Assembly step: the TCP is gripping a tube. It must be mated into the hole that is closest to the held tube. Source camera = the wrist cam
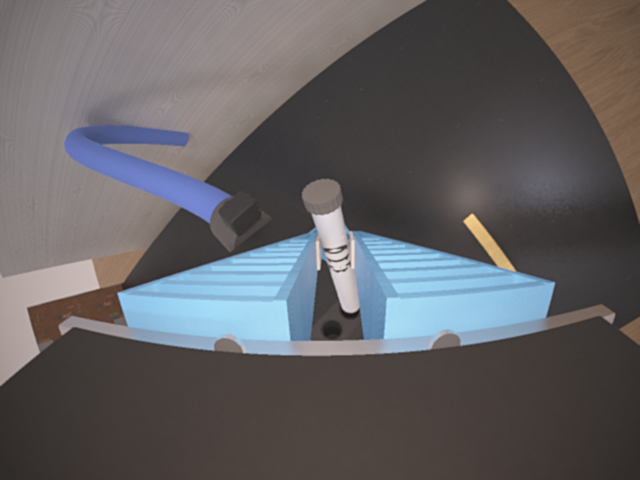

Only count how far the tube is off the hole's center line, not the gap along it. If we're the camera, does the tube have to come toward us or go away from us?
away from us
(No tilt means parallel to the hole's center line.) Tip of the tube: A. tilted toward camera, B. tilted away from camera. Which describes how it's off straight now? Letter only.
A
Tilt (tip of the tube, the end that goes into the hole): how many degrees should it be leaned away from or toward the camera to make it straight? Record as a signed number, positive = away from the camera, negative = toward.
6°
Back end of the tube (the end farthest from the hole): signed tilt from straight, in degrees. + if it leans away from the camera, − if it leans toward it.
6°
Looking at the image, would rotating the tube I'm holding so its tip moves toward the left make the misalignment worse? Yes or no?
No
